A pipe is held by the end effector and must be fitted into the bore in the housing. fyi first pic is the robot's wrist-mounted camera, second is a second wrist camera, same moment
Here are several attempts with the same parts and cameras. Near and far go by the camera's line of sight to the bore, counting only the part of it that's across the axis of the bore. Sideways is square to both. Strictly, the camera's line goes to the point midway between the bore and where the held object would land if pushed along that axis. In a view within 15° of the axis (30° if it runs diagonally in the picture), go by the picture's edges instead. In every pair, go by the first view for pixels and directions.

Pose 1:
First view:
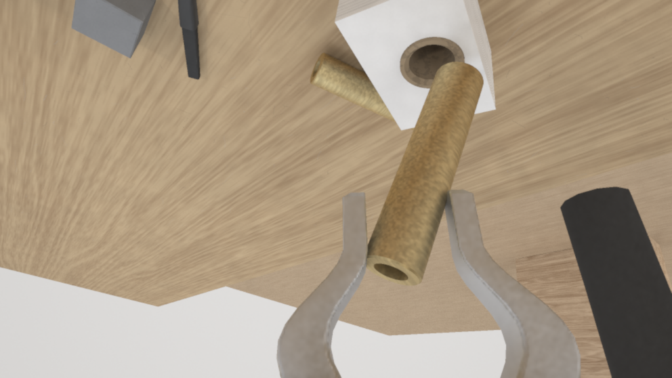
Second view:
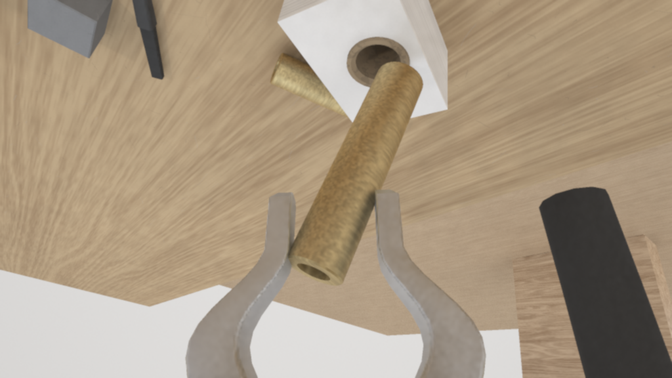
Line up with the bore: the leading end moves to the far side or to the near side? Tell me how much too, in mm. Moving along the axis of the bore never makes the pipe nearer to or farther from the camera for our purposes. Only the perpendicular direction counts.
5.0 mm to the far side
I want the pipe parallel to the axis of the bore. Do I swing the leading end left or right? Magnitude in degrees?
15 degrees left
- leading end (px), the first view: [458, 81]

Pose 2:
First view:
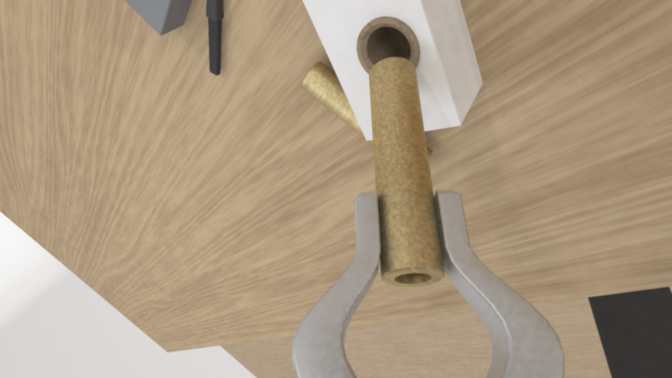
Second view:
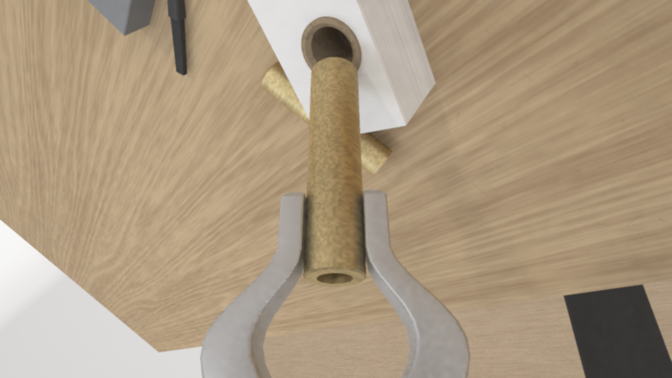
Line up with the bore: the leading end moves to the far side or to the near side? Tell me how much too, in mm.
1.2 mm to the near side
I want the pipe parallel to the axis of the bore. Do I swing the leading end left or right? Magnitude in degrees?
32 degrees right
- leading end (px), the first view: [392, 75]
